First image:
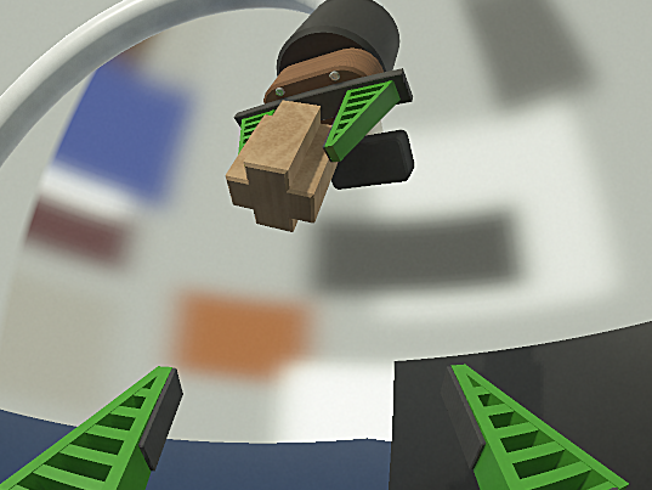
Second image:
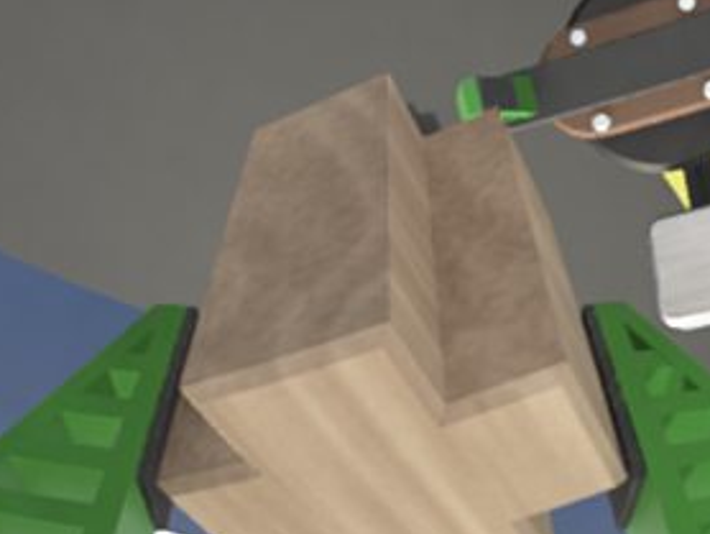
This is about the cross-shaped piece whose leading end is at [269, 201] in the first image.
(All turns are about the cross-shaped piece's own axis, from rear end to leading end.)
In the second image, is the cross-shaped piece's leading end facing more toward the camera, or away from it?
Away

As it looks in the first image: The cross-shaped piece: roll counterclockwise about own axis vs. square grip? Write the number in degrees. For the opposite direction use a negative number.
-26

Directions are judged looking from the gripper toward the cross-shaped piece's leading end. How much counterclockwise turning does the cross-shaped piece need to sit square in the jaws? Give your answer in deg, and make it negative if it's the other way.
-26
